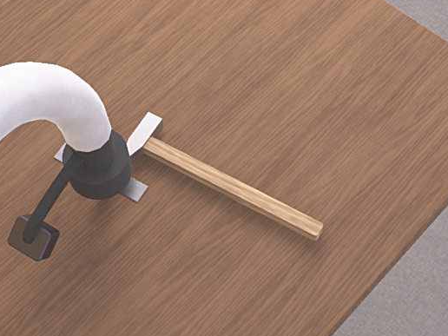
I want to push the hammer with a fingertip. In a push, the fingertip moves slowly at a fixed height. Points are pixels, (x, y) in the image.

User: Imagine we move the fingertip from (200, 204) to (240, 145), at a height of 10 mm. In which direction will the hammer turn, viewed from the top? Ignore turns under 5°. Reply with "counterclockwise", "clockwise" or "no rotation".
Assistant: counterclockwise
